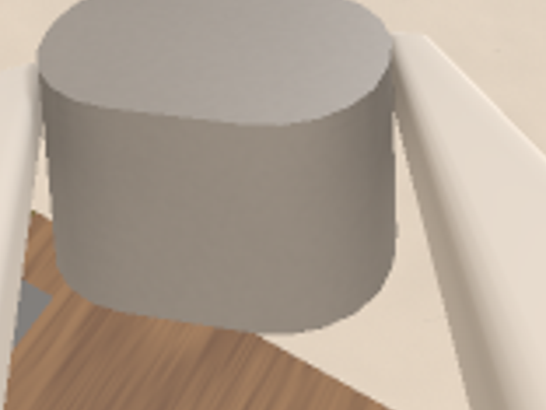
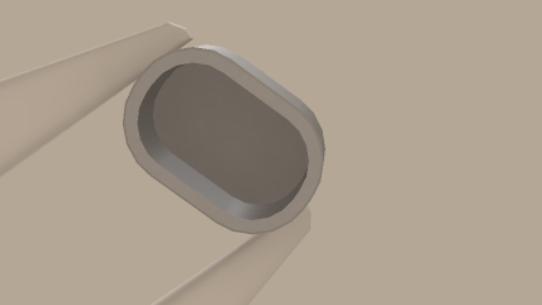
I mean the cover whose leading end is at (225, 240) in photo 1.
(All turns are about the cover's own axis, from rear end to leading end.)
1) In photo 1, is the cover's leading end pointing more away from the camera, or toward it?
away

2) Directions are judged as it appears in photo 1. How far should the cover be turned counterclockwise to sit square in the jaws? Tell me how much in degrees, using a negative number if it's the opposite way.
20
